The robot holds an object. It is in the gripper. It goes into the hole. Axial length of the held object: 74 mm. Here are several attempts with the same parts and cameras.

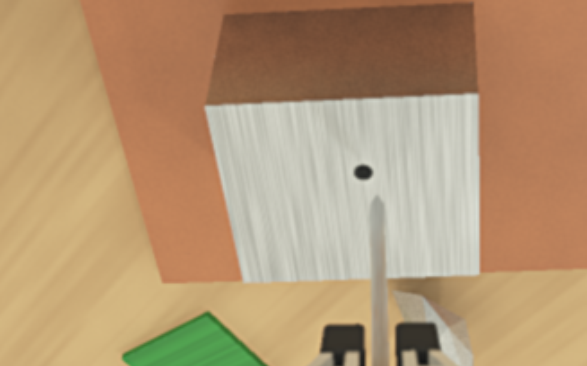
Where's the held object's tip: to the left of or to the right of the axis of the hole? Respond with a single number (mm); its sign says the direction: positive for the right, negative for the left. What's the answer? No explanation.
2.8

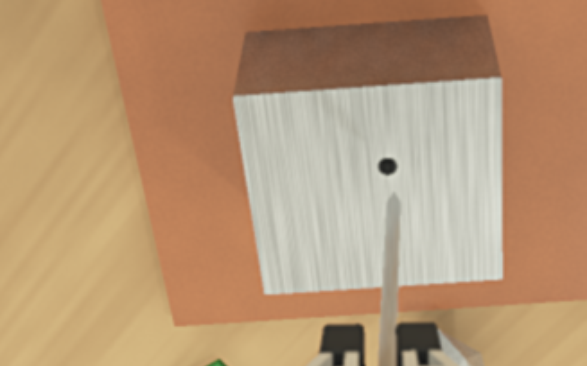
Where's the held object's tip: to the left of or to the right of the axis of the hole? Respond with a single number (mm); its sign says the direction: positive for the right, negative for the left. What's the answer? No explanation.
1.1

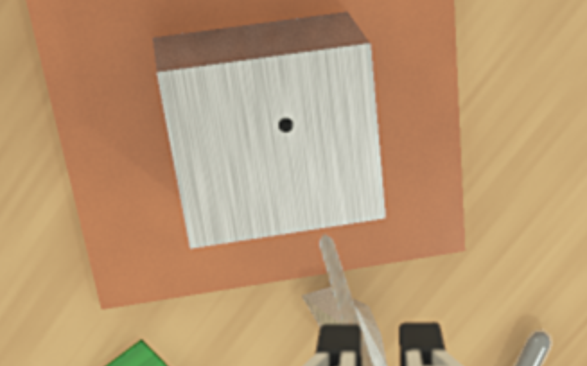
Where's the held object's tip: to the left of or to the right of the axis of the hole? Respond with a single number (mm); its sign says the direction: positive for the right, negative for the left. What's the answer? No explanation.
-1.1

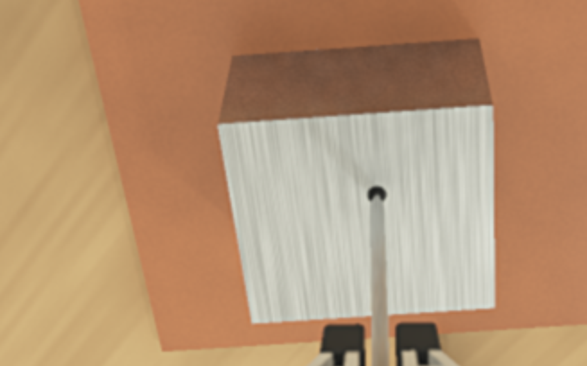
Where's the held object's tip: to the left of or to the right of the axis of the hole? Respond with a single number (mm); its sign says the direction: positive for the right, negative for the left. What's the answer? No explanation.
0.0

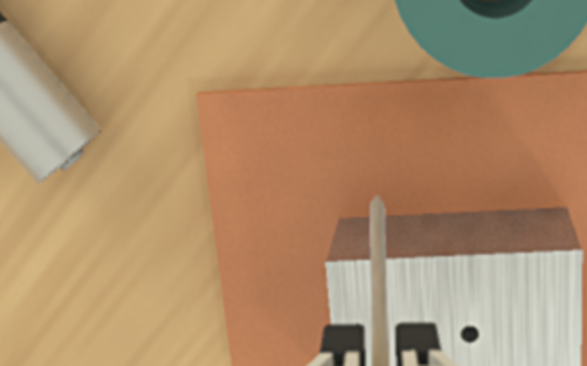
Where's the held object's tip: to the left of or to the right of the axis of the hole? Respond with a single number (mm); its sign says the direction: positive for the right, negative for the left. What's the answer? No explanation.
-19.9

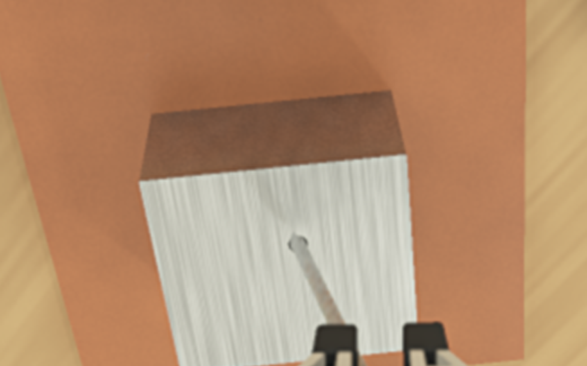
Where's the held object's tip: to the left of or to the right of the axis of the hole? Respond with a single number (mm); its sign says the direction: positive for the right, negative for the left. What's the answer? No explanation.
-1.0

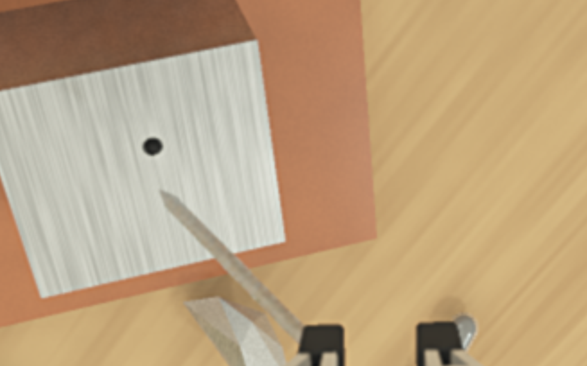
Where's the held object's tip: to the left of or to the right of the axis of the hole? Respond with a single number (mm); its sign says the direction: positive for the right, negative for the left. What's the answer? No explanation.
-1.4

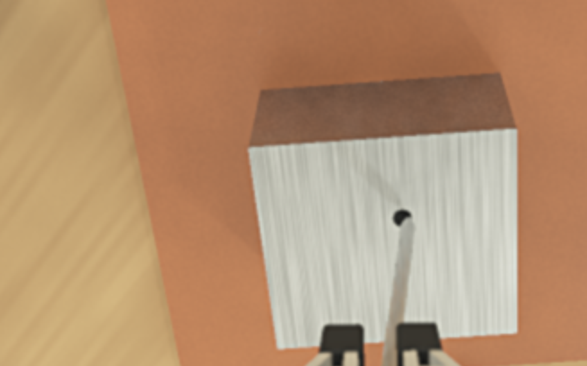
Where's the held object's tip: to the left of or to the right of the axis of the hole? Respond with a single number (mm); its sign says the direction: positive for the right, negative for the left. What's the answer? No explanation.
1.4
